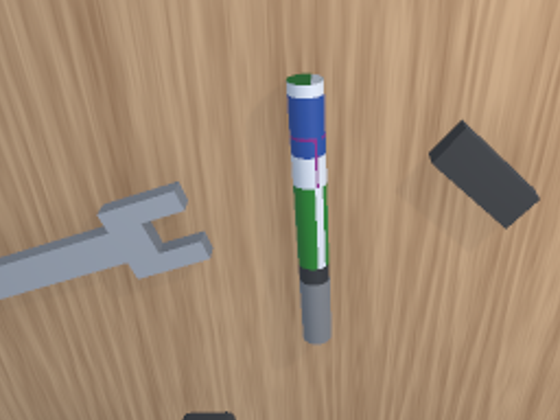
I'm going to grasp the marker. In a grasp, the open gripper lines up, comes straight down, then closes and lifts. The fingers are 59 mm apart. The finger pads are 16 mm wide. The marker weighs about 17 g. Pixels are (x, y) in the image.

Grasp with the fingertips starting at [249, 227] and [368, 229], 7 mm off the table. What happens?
It's held firmly, and lifts cleanly.
